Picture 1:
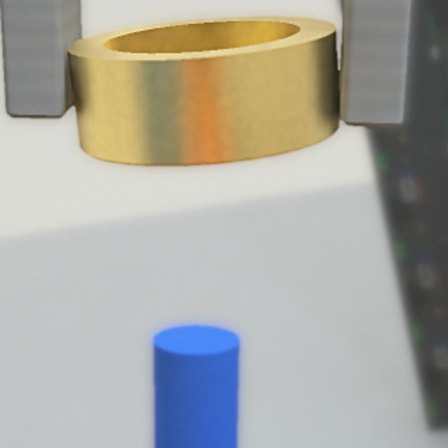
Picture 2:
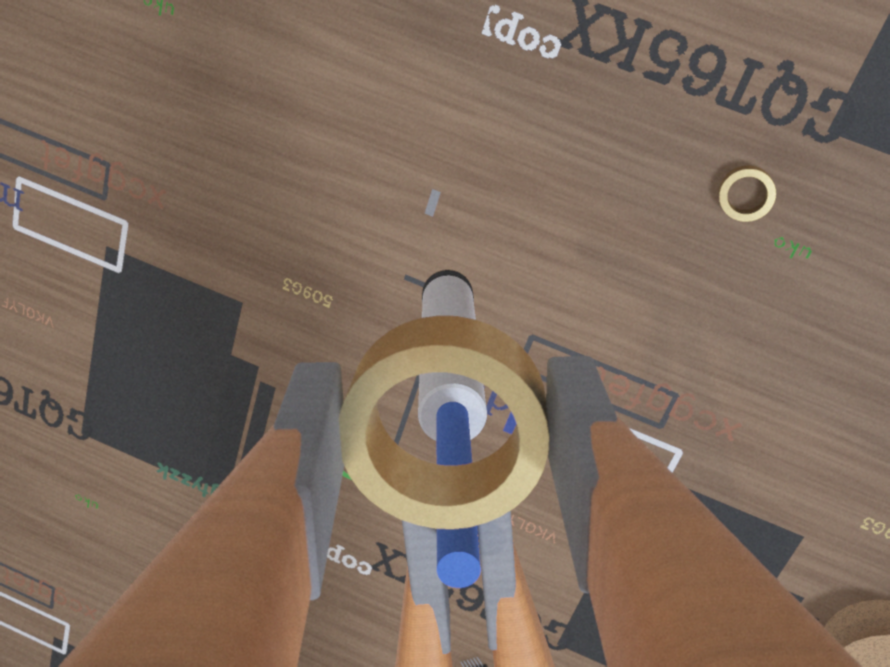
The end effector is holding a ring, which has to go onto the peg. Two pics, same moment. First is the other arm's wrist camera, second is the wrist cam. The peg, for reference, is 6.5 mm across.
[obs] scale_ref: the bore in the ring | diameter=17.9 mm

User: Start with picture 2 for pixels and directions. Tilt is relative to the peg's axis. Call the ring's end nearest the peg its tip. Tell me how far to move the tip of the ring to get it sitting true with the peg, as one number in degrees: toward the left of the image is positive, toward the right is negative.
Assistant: 5°

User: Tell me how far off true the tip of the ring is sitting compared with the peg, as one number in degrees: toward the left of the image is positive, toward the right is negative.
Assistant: -5°

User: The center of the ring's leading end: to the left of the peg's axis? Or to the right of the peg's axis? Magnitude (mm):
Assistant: 1 mm left

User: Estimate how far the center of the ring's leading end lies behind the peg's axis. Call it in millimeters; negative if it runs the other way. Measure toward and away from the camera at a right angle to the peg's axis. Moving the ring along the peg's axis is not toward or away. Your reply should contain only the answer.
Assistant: -32

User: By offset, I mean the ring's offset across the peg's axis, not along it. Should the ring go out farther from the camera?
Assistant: Yes

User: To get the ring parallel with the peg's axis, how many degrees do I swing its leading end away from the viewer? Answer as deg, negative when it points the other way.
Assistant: 1

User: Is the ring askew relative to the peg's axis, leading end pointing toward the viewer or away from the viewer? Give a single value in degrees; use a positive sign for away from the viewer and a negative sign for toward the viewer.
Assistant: -1
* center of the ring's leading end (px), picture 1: (209, 135)
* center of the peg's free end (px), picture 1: (196, 338)
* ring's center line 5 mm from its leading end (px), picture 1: (205, 81)
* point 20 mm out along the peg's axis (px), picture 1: (197, 58)
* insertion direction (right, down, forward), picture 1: [-0.01, 0.91, 0.42]
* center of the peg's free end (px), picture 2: (458, 570)
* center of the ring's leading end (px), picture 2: (447, 404)
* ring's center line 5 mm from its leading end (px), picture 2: (444, 424)
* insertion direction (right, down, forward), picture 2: [-0.01, -0.38, 0.92]
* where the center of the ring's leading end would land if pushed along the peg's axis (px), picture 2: (447, 375)
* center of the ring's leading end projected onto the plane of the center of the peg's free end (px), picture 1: (209, 225)

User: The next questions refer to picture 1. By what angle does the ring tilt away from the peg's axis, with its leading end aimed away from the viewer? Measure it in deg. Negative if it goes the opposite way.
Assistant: 1

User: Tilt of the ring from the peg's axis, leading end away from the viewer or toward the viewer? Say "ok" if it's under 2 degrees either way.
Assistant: ok

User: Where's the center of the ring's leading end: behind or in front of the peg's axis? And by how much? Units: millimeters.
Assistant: 32 mm behind
